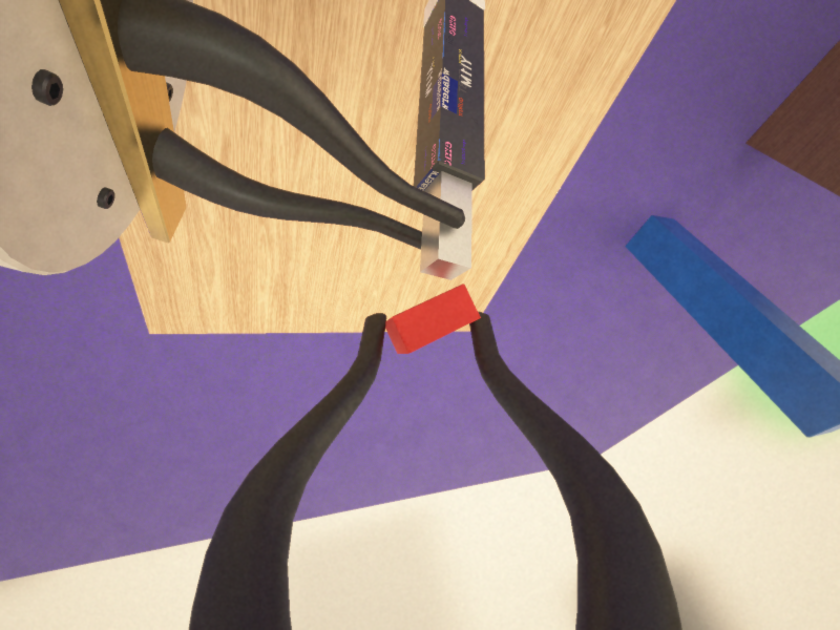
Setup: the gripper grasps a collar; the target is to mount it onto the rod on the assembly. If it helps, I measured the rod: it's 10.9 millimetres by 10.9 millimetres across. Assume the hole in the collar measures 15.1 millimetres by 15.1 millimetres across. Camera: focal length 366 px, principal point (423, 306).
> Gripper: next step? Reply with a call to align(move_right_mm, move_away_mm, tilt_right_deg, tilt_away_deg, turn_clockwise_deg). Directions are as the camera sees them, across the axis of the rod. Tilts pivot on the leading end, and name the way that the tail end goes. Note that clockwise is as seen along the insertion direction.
align(6.6, -2.8, -28, -18, 18)

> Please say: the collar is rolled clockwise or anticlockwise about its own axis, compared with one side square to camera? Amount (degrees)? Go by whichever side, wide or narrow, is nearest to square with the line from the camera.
Clockwise, 13.9 degrees

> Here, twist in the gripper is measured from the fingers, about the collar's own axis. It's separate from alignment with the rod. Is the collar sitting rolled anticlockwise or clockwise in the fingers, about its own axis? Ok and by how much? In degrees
Clockwise, 14.2 degrees

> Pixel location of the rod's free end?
(445, 270)

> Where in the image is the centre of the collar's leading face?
(420, 304)

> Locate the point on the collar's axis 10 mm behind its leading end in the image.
(435, 335)

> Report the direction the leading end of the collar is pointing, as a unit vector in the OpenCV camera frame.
[-0.43, -0.90, 0.02]

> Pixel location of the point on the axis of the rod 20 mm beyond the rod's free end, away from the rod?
(442, 337)

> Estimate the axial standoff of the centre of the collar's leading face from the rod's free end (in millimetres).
9.9 mm

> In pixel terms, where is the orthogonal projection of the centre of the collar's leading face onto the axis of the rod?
(444, 302)

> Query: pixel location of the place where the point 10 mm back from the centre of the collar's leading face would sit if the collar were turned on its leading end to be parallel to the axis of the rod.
(419, 338)

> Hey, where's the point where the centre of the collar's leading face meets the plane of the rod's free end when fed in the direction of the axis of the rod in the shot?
(422, 273)
